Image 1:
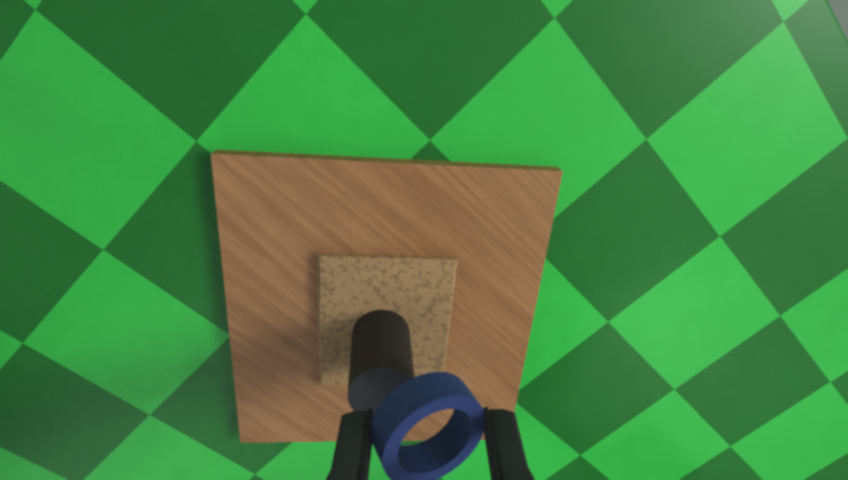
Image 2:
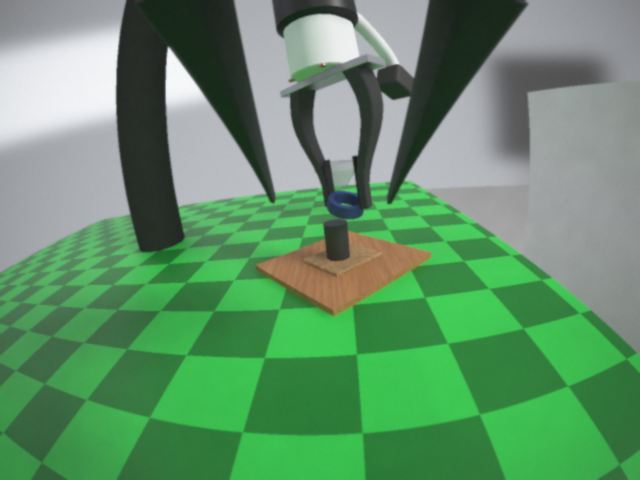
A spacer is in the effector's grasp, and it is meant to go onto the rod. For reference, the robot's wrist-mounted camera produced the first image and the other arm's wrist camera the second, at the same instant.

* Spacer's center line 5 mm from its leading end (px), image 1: (428, 428)
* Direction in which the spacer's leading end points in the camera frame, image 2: [-0.10, 0.81, 0.58]
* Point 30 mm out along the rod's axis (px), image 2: (331, 186)
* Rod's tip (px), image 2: (335, 222)
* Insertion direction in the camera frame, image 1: [-0.08, -0.41, 0.91]

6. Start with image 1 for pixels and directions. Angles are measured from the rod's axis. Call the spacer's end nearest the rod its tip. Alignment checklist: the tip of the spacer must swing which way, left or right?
right

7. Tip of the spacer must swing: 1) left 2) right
2

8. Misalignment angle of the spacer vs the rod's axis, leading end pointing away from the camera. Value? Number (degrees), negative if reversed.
-3

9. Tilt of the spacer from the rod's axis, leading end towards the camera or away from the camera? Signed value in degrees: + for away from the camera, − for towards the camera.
-3
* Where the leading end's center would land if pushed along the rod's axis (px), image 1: (417, 386)
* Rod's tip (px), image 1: (382, 395)

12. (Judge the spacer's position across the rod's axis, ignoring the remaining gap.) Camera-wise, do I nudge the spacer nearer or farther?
farther

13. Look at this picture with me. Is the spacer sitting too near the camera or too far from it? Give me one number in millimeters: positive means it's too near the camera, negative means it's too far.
+2.1 mm
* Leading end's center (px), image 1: (420, 415)

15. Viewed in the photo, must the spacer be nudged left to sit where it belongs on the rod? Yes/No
Yes

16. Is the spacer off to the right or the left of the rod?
It's off to the right.
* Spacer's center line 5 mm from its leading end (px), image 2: (346, 204)
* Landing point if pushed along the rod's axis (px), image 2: (346, 223)
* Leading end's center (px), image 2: (345, 210)
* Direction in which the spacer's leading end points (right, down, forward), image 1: [-0.41, -0.41, 0.81]
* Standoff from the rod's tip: 11.0 mm

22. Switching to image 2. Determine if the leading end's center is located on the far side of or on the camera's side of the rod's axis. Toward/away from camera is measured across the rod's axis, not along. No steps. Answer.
Camera's side
